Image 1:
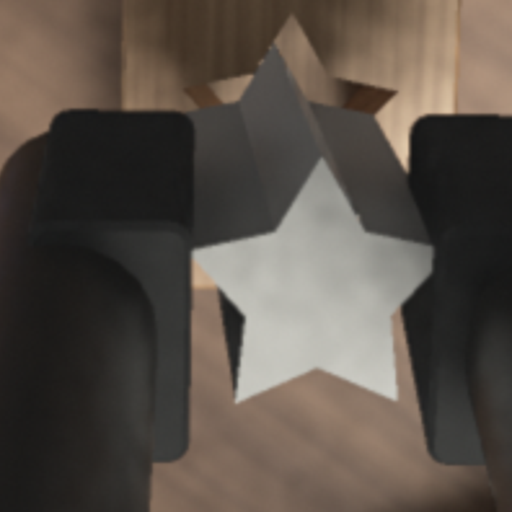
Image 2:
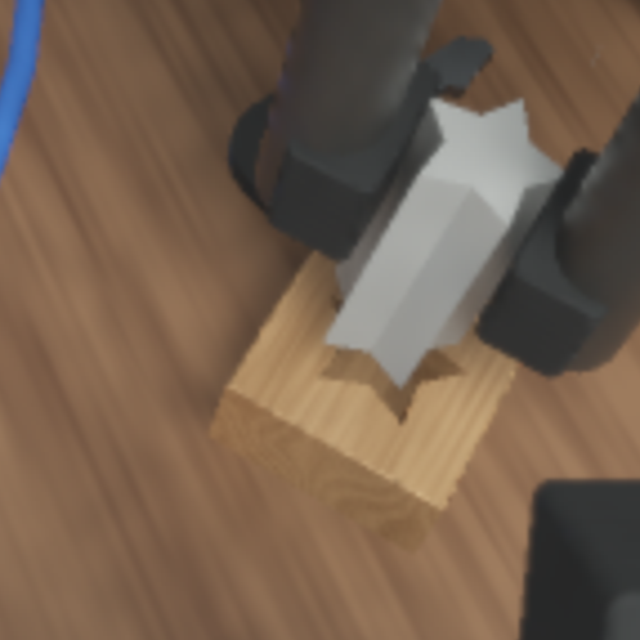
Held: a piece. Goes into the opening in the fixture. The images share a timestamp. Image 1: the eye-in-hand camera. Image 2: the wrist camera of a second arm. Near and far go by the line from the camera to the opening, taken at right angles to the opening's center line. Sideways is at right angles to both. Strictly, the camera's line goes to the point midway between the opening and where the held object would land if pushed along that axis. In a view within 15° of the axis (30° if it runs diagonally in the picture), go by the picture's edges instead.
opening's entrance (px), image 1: (289, 124)
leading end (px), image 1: (272, 147)
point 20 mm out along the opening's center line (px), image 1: (300, 195)
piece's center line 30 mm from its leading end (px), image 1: (306, 254)
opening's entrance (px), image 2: (388, 352)
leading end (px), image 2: (387, 322)
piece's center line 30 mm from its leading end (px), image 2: (465, 194)
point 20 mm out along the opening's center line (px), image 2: (427, 276)
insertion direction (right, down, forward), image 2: [-0.08, 0.54, 0.84]
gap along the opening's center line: 7 mm
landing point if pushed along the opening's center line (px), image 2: (374, 346)
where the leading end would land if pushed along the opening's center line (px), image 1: (269, 125)

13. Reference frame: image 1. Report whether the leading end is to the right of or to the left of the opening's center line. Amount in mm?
left, 2 mm

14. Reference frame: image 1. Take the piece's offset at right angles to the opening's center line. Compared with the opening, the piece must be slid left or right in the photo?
Right

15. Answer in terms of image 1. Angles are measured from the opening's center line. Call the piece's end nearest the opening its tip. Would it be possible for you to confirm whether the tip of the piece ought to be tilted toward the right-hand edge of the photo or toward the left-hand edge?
It ought to be tilted toward the right-hand edge.

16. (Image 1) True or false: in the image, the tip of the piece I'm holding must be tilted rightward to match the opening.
True

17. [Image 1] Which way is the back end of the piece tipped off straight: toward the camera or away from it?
The back end is tipped toward the camera.

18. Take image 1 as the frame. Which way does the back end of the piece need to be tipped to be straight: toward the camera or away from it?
The back end needs to be tipped away from the camera.

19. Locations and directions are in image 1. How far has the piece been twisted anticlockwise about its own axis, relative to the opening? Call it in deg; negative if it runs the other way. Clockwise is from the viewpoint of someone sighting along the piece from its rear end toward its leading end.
0

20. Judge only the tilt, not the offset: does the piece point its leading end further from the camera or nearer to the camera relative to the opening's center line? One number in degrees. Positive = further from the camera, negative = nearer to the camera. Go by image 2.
-3

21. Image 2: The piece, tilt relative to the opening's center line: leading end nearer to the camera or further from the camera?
nearer
